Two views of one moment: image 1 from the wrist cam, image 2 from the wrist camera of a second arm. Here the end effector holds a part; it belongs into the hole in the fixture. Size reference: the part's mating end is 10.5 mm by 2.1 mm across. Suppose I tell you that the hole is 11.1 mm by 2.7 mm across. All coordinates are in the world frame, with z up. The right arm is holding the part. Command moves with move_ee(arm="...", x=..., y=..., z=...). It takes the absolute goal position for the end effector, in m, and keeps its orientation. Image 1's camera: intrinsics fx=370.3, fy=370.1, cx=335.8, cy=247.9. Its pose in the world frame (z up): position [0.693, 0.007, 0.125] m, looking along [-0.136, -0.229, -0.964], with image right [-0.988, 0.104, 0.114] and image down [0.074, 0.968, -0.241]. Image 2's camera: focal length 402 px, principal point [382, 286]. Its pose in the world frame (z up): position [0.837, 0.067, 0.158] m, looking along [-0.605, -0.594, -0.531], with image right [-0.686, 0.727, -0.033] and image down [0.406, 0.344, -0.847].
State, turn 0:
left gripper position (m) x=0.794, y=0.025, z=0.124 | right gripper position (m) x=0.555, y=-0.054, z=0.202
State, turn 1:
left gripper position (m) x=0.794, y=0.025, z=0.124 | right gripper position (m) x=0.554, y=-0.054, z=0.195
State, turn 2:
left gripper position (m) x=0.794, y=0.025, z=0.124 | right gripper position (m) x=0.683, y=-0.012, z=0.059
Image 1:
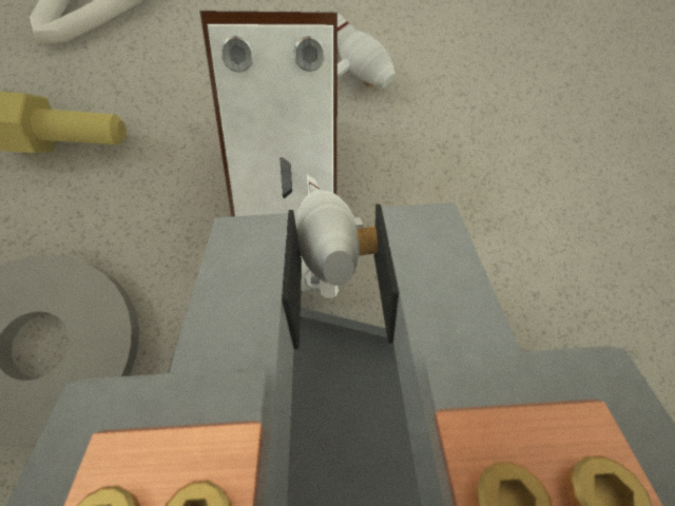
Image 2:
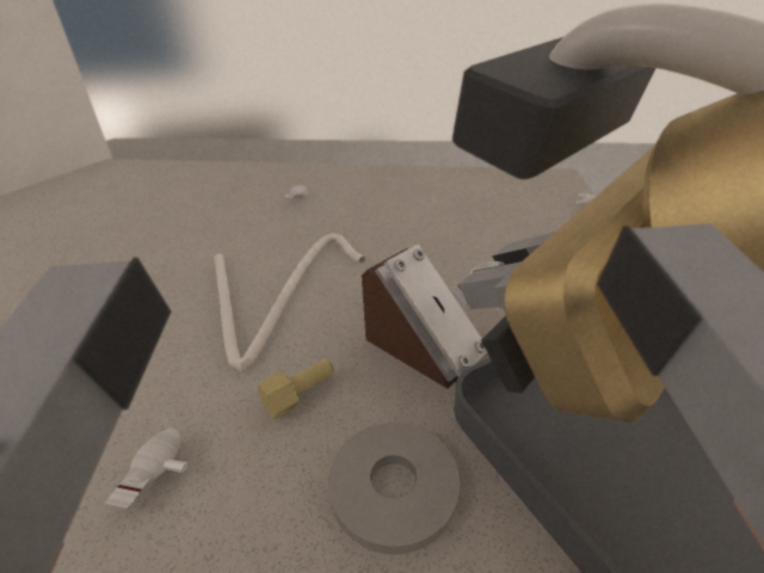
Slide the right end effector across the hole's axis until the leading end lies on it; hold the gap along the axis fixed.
move_ee(arm="right", x=0.689, y=-0.013, z=0.060)
